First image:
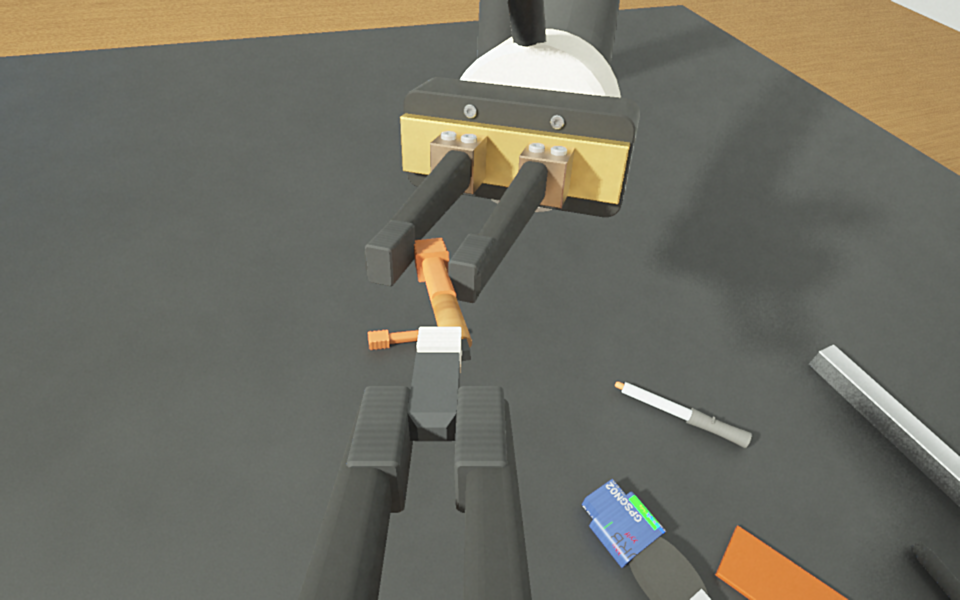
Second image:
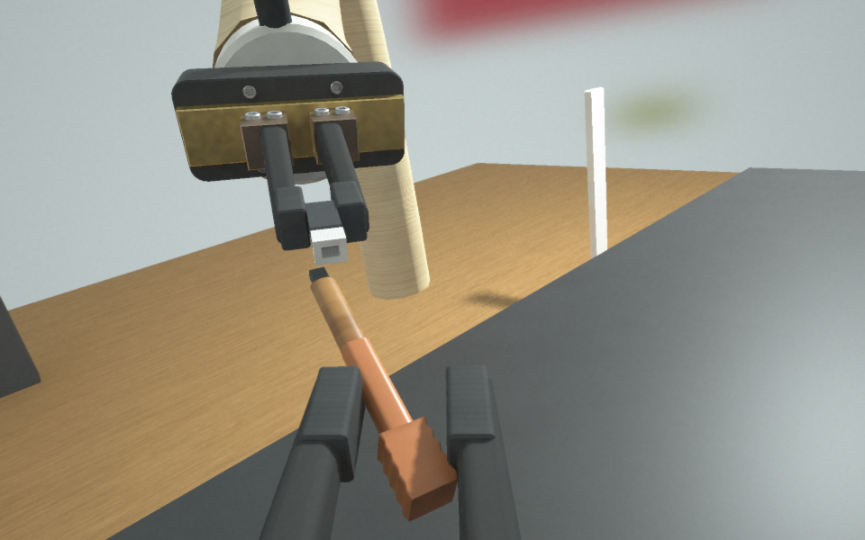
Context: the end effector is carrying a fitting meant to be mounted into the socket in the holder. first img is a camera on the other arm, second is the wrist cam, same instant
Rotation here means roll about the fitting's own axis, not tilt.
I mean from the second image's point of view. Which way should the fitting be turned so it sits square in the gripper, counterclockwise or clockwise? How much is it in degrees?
counterclockwise, 7.8°

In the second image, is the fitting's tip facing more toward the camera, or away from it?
away
